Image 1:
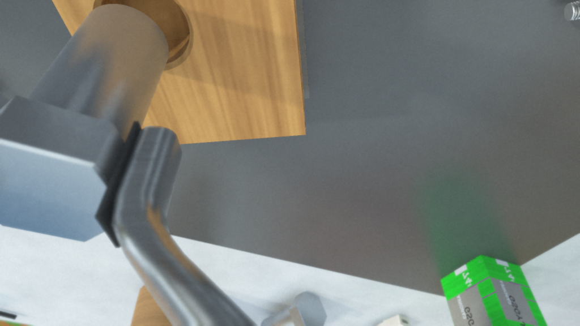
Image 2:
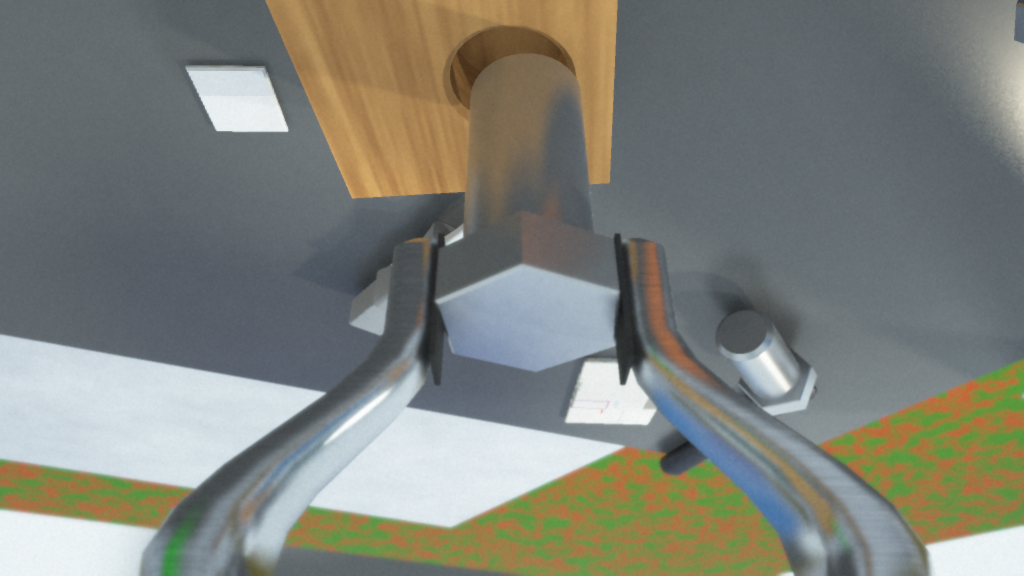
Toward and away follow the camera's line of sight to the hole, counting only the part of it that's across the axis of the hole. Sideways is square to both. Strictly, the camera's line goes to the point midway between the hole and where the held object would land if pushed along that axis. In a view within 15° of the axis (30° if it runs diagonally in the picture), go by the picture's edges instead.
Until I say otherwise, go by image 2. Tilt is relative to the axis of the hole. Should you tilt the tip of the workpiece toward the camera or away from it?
toward

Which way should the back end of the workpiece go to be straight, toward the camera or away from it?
Away from the camera, by 2°.

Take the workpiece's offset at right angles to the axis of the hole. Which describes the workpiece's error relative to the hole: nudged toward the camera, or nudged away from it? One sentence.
It's nudged toward the camera.

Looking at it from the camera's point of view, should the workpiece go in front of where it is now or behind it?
behind

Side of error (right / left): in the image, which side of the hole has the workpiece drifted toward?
Right

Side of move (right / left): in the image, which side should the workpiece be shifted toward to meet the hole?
Left

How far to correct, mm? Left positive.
3 mm
